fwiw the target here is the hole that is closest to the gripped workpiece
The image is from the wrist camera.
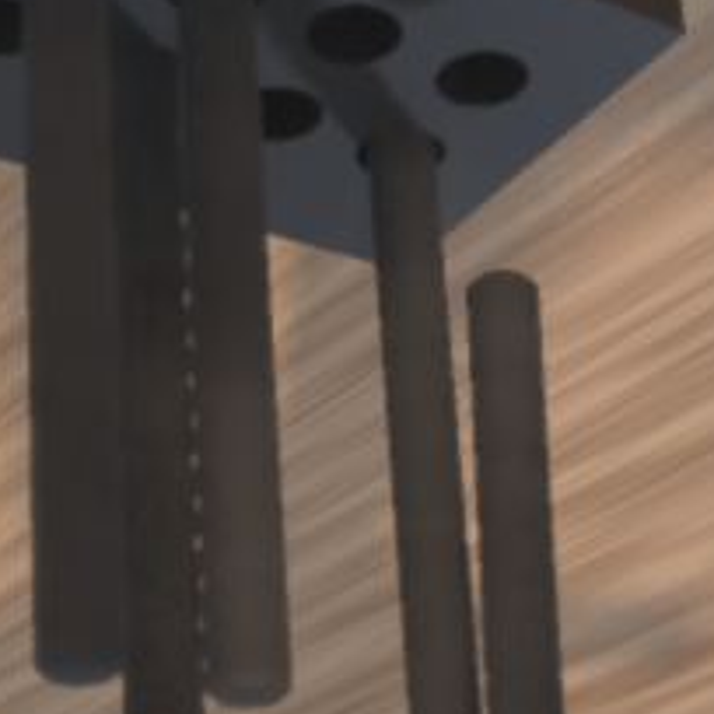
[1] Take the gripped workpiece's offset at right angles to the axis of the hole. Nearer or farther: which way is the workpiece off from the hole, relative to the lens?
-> Farther
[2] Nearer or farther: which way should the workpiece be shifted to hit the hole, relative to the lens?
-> Nearer
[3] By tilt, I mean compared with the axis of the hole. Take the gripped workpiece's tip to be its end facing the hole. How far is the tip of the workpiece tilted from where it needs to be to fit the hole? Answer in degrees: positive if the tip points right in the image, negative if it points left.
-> +2.0°
